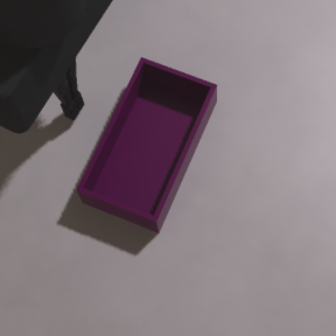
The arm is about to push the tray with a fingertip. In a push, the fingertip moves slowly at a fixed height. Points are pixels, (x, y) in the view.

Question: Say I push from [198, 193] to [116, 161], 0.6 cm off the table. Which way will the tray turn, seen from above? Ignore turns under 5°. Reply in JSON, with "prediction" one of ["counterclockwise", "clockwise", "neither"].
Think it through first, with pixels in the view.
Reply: In the view, it goes mostly left.
The center of mass is at [150, 145].
The push's line passes below the center of mass.
Pushing left, below the center of mass, turns it clockwise.
Answer: {"prediction": "clockwise"}
